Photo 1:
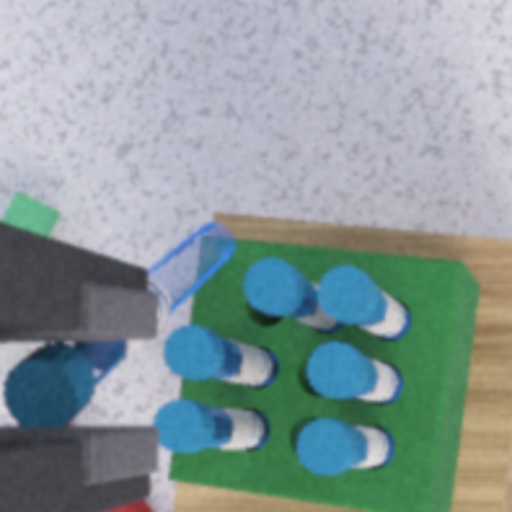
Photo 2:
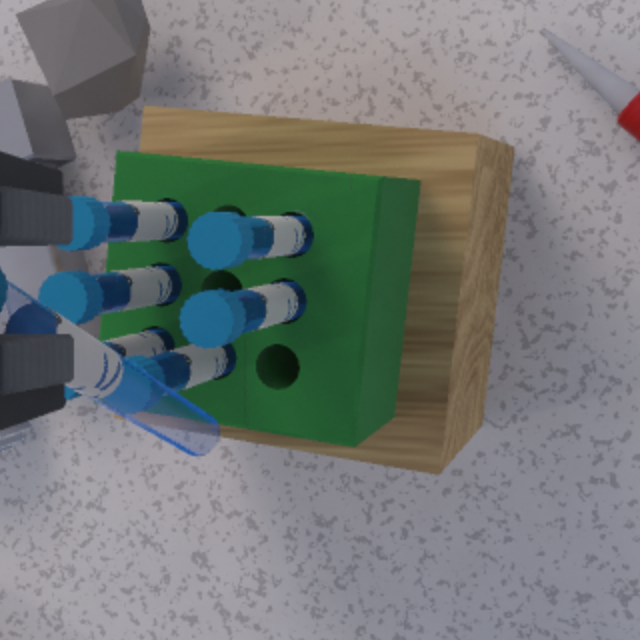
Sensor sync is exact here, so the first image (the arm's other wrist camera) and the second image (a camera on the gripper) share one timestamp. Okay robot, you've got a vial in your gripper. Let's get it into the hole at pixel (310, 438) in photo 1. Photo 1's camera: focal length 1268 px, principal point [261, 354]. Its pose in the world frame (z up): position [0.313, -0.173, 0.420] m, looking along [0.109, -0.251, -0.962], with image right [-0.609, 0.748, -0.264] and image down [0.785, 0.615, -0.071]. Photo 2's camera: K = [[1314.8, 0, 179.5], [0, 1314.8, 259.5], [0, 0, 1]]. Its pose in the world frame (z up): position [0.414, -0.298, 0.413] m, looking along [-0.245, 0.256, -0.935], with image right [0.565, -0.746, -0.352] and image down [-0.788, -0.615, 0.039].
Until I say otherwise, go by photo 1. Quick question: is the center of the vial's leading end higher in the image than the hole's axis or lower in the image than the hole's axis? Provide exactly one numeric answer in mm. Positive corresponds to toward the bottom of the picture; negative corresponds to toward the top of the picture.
-38.9
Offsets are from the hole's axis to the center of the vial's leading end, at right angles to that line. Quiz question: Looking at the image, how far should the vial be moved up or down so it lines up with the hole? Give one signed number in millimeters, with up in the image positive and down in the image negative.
-38.9 mm
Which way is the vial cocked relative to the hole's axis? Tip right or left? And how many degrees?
2° left
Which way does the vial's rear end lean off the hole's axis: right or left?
Right
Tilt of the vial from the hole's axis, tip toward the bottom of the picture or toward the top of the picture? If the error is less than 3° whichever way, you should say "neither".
Up
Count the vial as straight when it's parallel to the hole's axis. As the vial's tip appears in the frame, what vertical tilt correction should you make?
Tip tilted down
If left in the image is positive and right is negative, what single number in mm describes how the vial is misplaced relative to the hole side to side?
+8.7 mm
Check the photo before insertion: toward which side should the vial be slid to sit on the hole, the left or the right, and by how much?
The right, 8.7 mm
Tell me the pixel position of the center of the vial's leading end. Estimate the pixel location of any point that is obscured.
[215, 242]
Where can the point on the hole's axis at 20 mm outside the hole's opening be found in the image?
[289, 437]
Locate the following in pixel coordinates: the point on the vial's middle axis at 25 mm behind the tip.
[181, 272]
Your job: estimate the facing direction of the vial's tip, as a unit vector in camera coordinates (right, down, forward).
[0.22, -0.30, 0.93]
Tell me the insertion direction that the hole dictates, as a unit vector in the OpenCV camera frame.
[0.26, 0.07, 0.96]
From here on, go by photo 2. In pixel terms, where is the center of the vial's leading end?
[200, 435]
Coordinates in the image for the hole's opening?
[228, 227]
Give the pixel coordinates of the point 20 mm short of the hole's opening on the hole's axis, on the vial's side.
[197, 229]
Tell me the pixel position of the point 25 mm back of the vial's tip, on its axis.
[149, 404]
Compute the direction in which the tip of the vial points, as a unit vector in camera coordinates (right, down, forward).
[0.37, 0.33, 0.87]
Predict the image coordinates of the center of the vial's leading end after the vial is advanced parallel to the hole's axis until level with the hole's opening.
[270, 401]
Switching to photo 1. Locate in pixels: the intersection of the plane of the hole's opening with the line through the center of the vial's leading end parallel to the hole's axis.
[274, 272]
